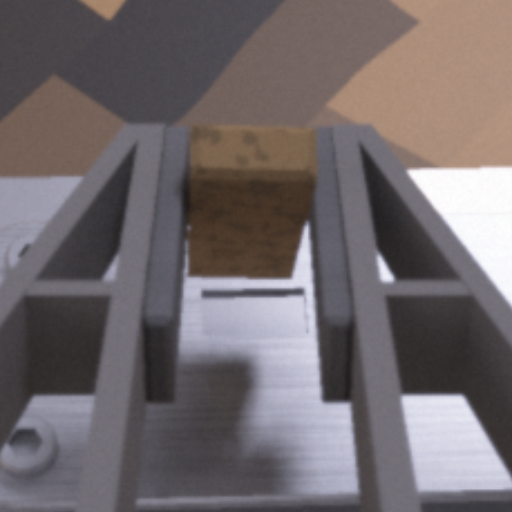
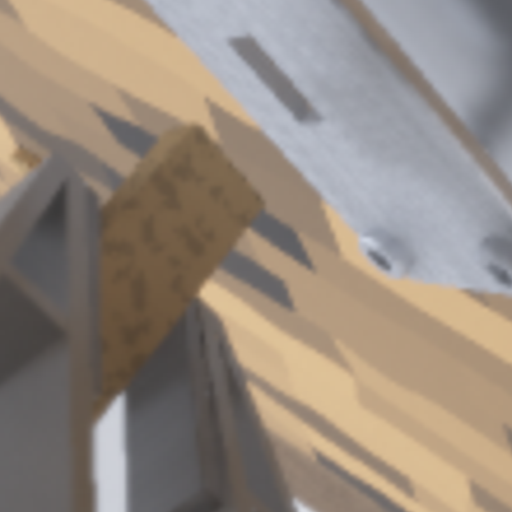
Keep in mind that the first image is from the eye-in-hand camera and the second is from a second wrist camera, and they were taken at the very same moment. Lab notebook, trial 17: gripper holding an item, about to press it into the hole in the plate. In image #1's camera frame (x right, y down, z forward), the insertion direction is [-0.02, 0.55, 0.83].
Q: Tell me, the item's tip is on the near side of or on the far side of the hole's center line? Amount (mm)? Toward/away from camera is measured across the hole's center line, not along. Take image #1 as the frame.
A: far side, 1 mm
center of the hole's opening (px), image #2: [275, 80]
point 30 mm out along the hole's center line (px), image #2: [46, 333]
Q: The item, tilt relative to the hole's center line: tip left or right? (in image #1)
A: left
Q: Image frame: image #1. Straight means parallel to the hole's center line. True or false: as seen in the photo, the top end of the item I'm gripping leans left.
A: False
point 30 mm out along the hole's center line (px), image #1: [263, 131]
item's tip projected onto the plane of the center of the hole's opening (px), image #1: [238, 303]
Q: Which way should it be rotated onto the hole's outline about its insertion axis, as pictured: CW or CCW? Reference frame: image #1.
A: CCW
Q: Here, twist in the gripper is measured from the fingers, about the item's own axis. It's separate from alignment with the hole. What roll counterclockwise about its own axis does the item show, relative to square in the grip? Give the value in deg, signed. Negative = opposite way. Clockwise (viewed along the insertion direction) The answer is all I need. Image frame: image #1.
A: -1
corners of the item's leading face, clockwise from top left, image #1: [195, 240], [284, 242], [284, 275], [194, 272]
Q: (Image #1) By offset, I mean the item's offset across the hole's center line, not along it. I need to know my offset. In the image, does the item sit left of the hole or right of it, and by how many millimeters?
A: Left of it, 2 mm
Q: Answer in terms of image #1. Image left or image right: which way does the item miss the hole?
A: Image left
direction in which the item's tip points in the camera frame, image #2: [0.57, -0.70, 0.44]
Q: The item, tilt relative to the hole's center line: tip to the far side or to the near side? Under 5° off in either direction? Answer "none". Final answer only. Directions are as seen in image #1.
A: far side
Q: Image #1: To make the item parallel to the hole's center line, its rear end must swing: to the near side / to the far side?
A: far side
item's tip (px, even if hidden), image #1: [239, 257]
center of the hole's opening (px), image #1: [254, 311]
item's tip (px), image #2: [219, 162]
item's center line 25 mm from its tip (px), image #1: [253, 157]
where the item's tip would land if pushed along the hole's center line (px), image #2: [281, 93]
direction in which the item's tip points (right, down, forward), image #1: [-0.05, 0.34, 0.94]
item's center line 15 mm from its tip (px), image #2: [121, 286]
